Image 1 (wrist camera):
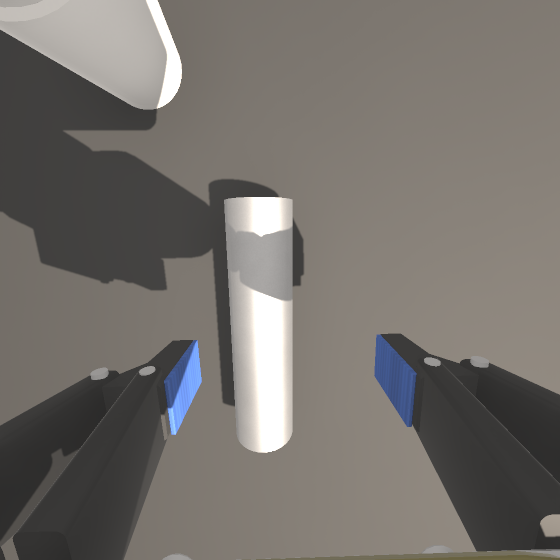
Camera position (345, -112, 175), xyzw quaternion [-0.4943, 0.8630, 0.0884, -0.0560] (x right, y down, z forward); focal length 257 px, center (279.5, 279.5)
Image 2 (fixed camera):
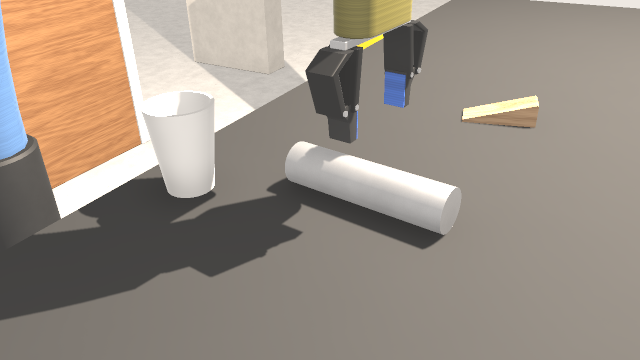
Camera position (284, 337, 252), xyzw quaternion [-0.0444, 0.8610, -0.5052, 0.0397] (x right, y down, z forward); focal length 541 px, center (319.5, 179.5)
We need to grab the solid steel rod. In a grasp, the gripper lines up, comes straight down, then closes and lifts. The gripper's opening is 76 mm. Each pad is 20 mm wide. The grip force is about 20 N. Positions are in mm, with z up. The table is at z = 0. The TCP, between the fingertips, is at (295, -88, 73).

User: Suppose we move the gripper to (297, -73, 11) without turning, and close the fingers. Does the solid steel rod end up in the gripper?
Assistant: Yes.
